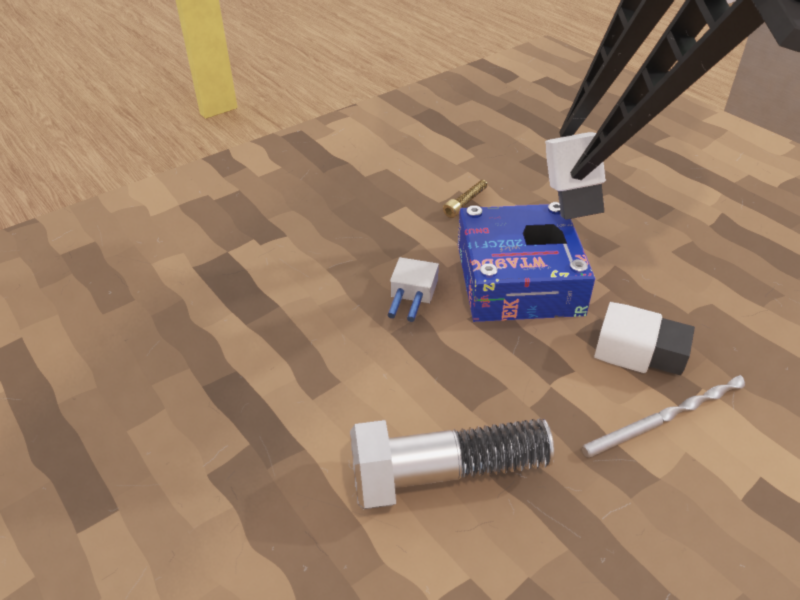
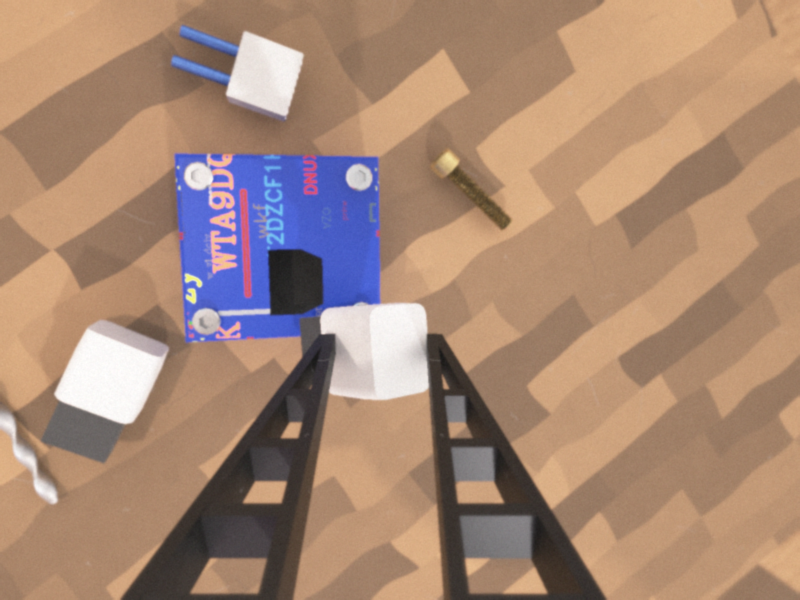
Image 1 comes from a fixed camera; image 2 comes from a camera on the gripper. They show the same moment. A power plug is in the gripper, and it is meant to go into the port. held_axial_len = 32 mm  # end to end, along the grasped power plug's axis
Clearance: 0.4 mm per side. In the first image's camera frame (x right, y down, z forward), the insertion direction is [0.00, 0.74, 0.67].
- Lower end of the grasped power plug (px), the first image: (580, 213)
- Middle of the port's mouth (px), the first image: (543, 234)
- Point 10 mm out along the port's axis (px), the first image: (546, 214)
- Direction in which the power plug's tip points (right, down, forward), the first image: [0.18, 0.94, 0.27]
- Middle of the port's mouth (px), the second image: (296, 282)
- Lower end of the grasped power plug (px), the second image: (323, 347)
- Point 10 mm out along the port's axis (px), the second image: (297, 286)
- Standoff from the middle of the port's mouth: 5 mm
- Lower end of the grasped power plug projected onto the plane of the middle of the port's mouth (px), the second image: (322, 343)
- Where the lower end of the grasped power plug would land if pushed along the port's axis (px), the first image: (578, 223)

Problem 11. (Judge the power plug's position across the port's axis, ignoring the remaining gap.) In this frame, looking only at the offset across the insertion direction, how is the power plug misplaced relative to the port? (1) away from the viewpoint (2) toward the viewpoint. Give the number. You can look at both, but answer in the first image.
1

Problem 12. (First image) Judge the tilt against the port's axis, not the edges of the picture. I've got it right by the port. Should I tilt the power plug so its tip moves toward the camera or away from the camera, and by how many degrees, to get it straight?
Tip away from the camera, 23°

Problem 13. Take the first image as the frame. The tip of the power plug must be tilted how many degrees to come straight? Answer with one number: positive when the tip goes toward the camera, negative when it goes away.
-23°

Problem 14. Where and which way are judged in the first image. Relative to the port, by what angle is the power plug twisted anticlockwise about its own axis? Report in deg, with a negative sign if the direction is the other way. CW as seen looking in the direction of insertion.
0

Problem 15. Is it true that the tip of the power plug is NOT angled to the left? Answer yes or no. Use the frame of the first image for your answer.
yes
